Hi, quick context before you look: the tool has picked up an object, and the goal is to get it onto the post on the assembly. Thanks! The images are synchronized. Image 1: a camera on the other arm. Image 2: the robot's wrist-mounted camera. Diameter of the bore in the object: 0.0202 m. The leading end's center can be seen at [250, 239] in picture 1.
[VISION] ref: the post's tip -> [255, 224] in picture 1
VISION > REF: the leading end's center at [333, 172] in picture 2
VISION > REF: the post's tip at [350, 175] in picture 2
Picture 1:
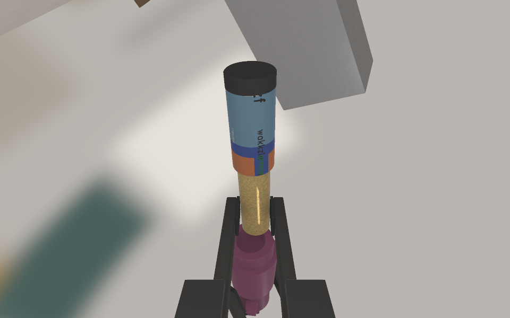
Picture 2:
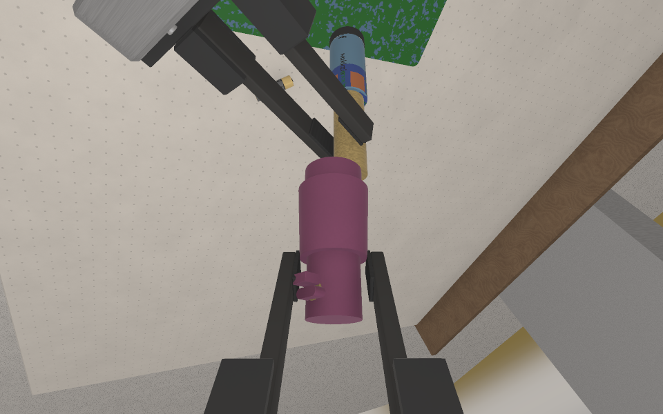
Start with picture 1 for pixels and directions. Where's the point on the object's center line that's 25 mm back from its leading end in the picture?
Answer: [251, 260]

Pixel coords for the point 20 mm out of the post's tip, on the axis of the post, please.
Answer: [256, 241]

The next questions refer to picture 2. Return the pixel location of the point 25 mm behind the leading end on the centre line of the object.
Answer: [333, 213]

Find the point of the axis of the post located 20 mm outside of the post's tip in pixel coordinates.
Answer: [351, 206]

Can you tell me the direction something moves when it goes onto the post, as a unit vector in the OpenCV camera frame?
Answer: [0.00, -0.90, 0.44]

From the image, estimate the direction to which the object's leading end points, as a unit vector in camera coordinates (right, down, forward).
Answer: [0.00, -0.90, 0.44]

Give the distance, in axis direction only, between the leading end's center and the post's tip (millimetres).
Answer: 2 mm

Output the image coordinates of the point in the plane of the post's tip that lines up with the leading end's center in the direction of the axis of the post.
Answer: [333, 168]

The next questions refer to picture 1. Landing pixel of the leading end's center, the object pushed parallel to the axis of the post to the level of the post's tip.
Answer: [250, 237]

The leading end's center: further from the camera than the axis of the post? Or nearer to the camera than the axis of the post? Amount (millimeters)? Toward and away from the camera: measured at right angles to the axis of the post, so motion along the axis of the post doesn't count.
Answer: nearer, 11 mm

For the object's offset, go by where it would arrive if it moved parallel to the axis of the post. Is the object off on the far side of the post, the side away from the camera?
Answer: No

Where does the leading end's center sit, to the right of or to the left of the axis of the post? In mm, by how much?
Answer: left, 4 mm

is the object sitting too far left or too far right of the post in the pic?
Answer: too far left

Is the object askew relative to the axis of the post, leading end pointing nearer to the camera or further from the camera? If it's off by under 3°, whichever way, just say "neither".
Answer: neither

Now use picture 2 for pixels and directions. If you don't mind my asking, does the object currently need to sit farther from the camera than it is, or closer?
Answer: farther
